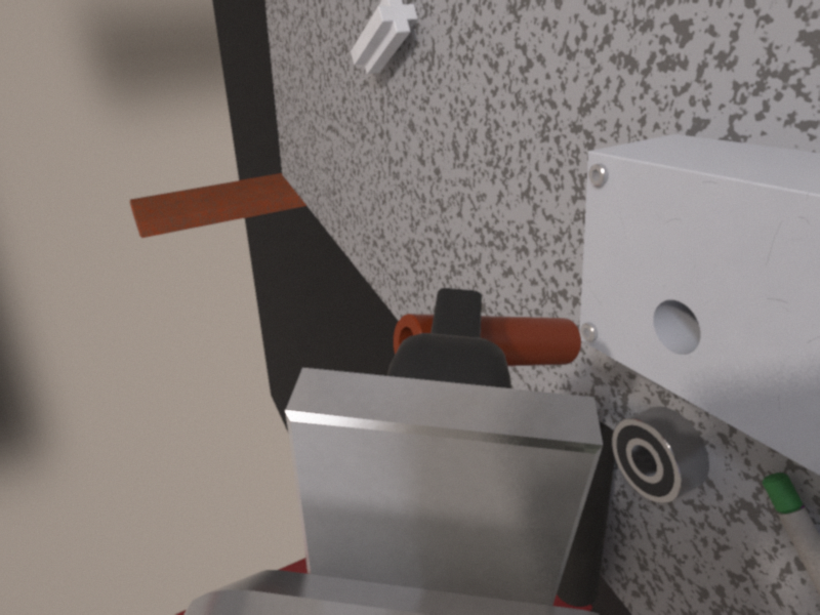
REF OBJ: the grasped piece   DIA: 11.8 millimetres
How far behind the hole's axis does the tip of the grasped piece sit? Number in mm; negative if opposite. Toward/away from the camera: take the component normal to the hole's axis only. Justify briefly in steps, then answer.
Tip at (563, 341), hole at (675, 327)
Gap along the axis ≈ 28.6 mm
Pushed straight in, it lands at (646, 312)
Its miss has a component of 20.9 px away from the viewer
Scale that way ≈ 2.82 px/mm
Offset = 20.9 / 2.82 = 7.4 mm
Answer: 7.4
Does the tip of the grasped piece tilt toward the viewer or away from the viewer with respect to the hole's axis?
away
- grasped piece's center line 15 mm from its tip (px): (518, 341)
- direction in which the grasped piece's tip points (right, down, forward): [0.86, 0.03, 0.52]
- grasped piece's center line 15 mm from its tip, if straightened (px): (514, 358)
